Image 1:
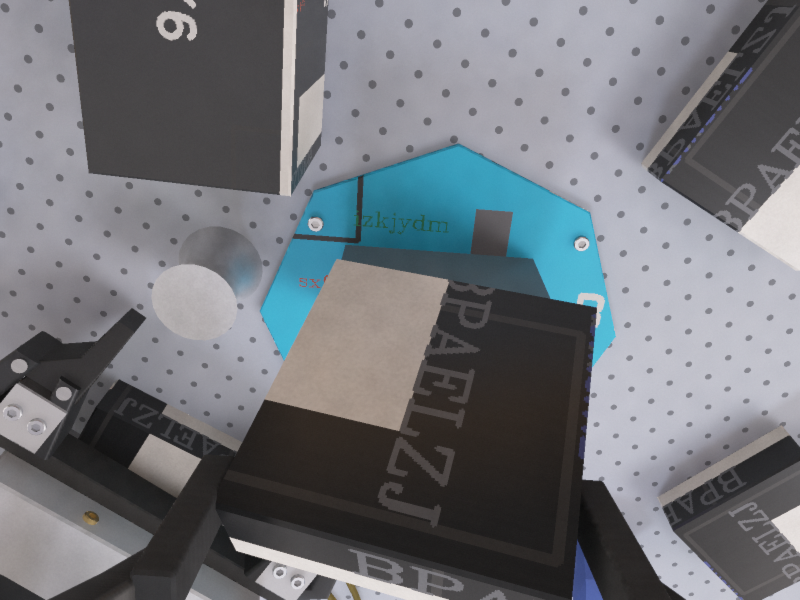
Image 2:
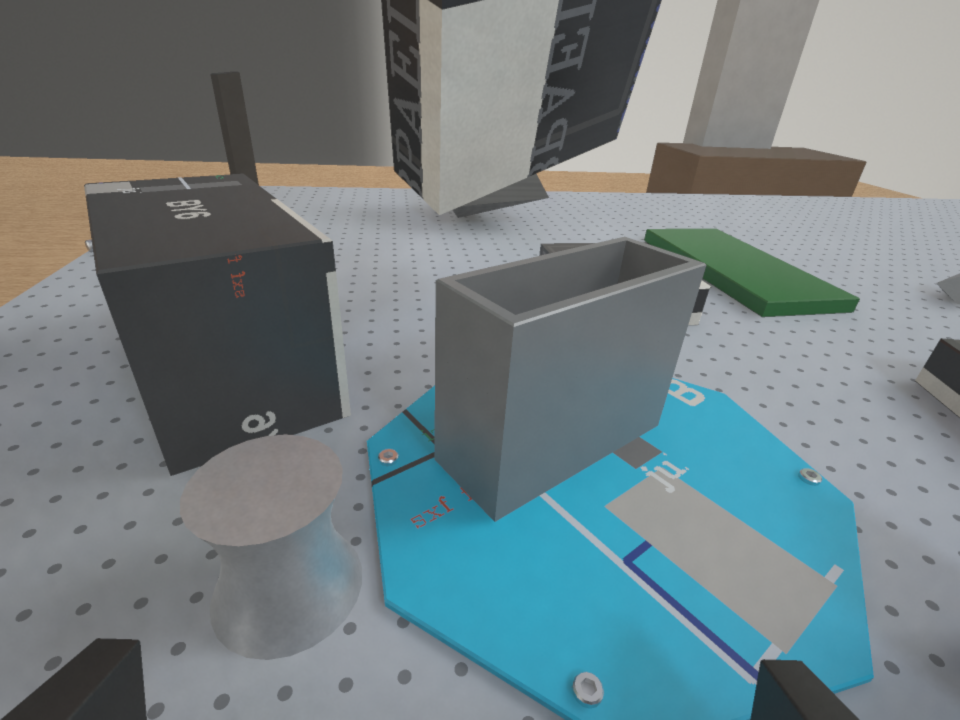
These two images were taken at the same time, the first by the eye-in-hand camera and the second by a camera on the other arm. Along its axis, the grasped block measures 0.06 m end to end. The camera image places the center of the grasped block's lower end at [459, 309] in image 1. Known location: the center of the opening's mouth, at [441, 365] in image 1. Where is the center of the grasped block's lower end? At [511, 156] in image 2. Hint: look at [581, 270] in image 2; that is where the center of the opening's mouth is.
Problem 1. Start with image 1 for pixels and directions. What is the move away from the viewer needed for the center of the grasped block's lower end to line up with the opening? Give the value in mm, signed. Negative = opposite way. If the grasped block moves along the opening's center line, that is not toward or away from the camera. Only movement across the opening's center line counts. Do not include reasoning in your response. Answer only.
27.0
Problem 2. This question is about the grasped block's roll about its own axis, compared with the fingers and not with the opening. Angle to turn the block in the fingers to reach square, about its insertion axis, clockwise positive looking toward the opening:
+4°
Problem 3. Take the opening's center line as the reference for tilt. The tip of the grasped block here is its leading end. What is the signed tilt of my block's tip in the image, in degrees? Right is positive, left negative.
17°
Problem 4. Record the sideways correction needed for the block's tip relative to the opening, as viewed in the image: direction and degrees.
Left, 17°
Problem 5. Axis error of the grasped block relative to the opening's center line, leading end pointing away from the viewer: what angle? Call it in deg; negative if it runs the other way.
-18
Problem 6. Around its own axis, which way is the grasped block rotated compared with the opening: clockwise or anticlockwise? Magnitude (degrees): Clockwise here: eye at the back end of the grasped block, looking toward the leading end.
anticlockwise, 2°
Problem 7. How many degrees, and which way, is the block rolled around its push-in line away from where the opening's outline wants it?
2° counterclockwise.
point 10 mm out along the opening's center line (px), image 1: [443, 386]
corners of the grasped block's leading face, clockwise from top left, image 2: [398, 174], [568, 111], [611, 141], [440, 214]
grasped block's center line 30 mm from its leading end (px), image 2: [531, 17]
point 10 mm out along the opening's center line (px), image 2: [588, 226]
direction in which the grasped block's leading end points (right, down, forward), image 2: [-0.08, 0.57, 0.82]
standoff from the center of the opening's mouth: 20.0 mm
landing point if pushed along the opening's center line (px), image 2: [505, 237]
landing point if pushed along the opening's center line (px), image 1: [454, 272]
